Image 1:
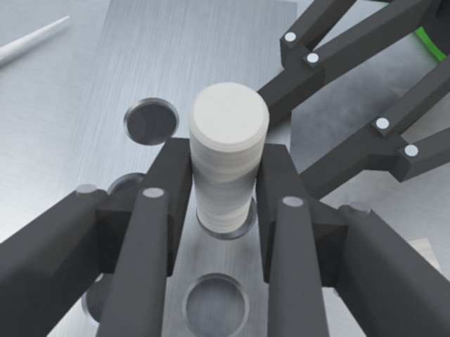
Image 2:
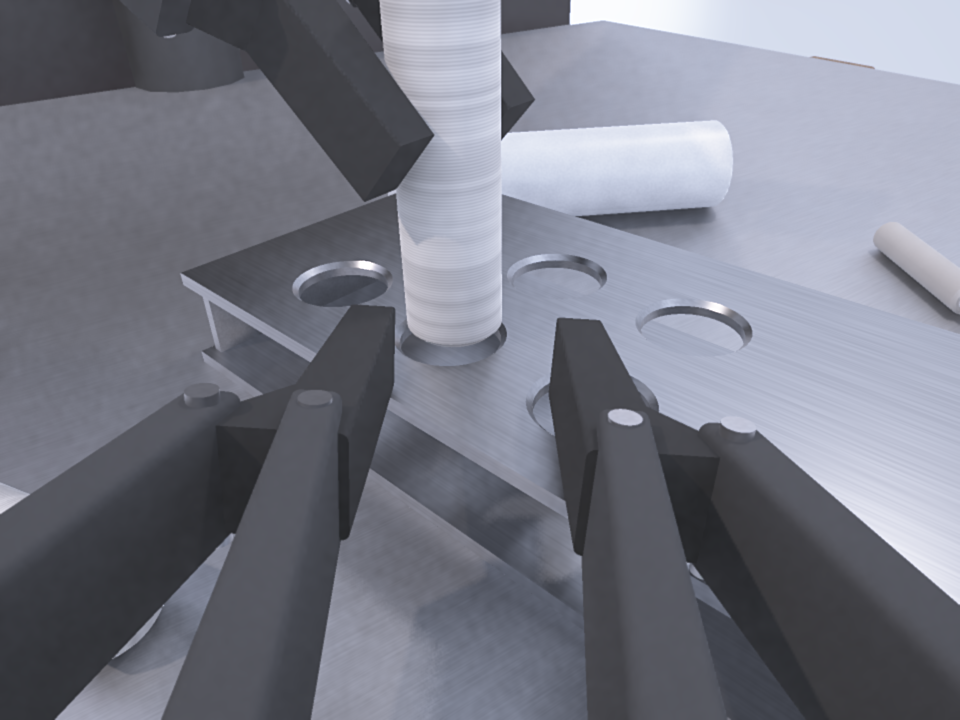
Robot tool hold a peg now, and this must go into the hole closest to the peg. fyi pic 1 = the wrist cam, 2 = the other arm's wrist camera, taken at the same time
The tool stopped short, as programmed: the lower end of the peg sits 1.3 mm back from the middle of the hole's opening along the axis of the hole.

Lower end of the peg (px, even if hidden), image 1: [222, 209]
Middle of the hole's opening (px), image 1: [226, 210]
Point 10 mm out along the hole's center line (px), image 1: [227, 202]
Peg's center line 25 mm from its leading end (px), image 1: [223, 187]
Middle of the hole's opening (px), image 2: [450, 334]
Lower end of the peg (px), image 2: [454, 326]
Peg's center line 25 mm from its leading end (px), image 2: [450, 222]
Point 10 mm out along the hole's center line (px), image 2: [448, 295]
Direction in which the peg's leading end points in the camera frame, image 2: [0.03, 0.84, 0.55]
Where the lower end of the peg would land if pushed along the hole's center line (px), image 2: [455, 331]
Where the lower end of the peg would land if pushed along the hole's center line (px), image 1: [222, 210]

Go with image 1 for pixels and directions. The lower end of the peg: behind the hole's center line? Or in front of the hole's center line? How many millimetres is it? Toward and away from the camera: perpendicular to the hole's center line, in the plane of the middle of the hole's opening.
0 mm

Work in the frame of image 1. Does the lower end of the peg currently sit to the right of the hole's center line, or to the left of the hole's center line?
Left
